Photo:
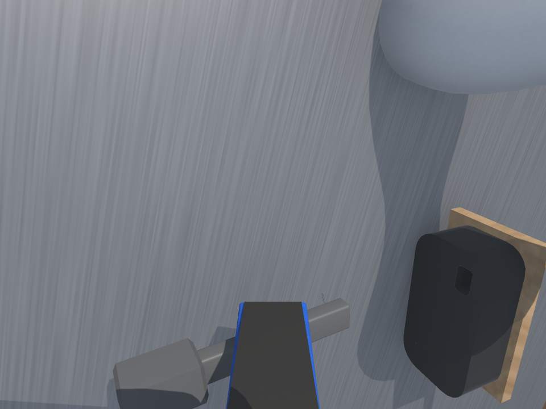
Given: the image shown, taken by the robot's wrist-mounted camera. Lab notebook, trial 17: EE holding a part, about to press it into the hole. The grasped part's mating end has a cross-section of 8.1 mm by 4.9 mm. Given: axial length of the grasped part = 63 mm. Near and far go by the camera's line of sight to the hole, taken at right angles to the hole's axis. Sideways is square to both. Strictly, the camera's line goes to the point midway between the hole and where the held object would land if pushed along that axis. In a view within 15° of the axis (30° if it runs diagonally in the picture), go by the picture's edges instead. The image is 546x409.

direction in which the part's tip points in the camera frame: [0.90, -0.22, 0.38]

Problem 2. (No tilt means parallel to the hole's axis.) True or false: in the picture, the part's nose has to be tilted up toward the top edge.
False

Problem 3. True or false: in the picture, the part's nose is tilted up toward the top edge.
True
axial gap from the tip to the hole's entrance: 44 mm
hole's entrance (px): x=463, y=280
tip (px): x=345, y=312

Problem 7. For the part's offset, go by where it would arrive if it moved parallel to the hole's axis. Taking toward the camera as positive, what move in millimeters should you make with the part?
2 mm

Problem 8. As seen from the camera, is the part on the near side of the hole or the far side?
far

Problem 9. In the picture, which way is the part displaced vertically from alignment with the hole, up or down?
Up

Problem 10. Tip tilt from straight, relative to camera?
2° toward the camera.

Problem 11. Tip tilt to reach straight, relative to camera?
2° away from the camera.
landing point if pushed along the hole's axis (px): x=457, y=279
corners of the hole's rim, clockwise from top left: x=458, y=264, x=472, y=272, x=467, y=297, x=453, y=288
